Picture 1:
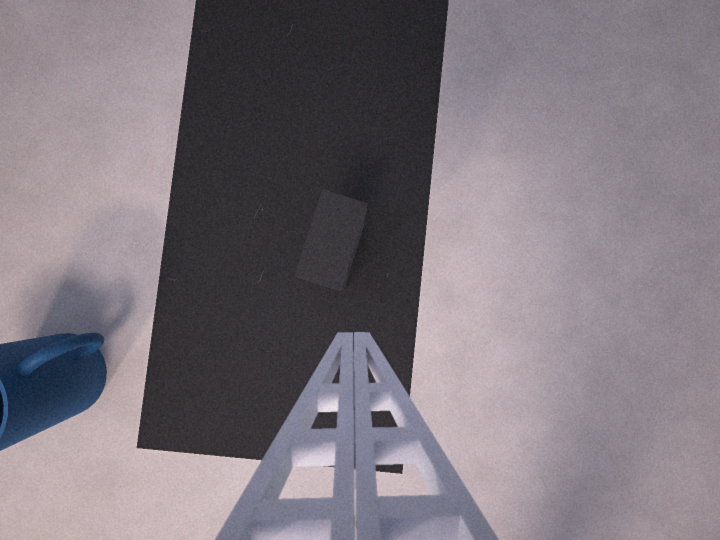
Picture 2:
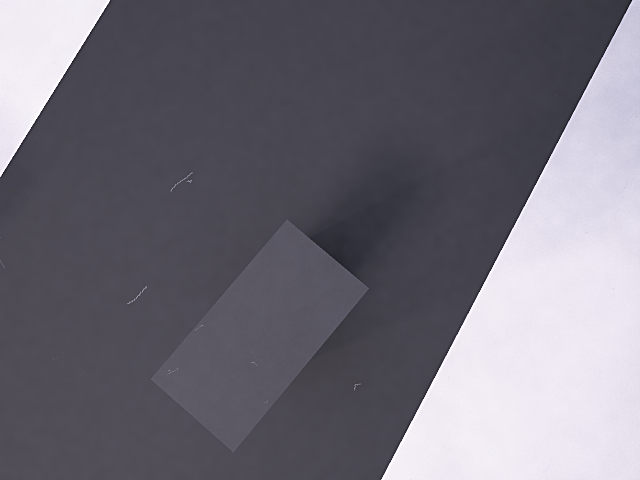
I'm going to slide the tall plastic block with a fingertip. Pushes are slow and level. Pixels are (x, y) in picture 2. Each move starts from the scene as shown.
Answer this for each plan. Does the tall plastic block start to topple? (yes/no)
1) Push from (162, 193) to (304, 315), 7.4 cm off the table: yes
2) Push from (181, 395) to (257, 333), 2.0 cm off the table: no
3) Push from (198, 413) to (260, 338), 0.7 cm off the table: no
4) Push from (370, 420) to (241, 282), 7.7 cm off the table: yes
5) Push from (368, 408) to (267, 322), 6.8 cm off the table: yes
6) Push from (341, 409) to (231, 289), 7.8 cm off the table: yes
